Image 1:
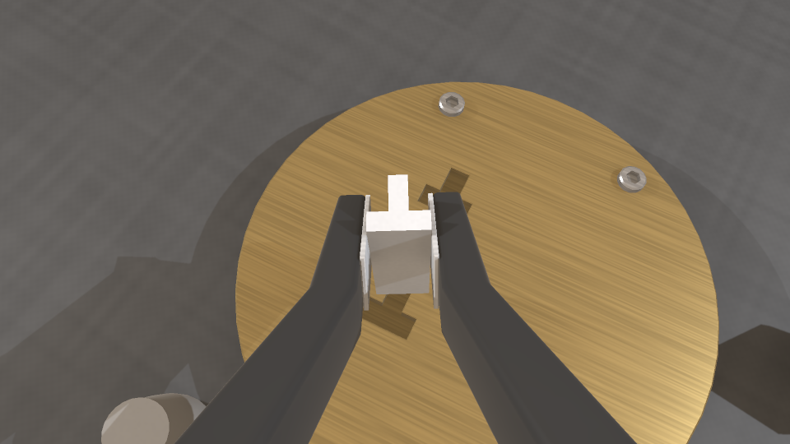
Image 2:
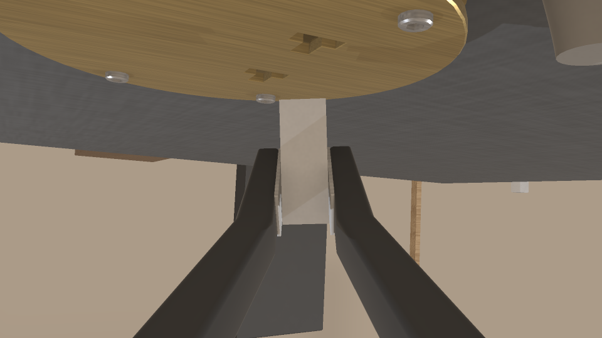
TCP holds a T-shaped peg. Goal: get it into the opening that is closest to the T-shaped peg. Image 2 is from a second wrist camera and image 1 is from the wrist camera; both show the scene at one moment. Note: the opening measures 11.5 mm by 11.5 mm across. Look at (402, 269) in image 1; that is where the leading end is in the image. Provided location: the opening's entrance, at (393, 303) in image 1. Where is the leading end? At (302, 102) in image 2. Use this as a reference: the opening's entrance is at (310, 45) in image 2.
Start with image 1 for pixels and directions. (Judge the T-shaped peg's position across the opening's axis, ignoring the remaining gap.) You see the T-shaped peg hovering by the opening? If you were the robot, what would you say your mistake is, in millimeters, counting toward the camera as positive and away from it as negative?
-3.3 mm

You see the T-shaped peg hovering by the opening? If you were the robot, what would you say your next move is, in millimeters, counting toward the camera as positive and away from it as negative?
+3.3 mm

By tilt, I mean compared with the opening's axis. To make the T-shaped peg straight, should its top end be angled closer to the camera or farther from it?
It should be angled closer to the camera.

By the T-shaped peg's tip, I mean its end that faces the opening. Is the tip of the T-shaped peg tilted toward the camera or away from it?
toward

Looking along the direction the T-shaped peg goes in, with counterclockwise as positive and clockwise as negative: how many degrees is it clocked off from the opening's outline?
27°

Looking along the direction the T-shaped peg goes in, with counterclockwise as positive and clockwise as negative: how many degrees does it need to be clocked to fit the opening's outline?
-27°

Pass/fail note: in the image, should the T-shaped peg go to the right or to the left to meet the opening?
To the left

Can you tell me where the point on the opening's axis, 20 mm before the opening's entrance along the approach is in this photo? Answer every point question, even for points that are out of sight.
(397, 271)

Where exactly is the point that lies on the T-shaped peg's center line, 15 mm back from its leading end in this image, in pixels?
(400, 235)

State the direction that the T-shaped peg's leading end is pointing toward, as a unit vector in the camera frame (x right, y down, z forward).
[0.04, 0.46, 0.89]

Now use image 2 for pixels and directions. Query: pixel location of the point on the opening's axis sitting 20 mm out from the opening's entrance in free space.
(306, 135)

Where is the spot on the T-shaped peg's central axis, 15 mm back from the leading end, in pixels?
(304, 168)

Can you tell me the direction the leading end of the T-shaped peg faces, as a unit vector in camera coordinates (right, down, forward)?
[-0.03, -1.00, 0.02]

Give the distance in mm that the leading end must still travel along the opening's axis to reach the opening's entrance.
12.2 mm

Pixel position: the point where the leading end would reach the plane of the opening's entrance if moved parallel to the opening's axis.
(305, 50)

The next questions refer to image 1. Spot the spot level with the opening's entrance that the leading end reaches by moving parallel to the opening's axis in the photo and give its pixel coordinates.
(399, 289)

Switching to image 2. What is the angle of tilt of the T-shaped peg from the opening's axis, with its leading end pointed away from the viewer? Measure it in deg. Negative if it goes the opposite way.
-3

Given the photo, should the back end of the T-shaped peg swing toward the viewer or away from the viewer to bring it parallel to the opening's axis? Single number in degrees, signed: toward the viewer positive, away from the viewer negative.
3

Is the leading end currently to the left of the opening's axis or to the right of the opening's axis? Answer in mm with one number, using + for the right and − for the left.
-1.2
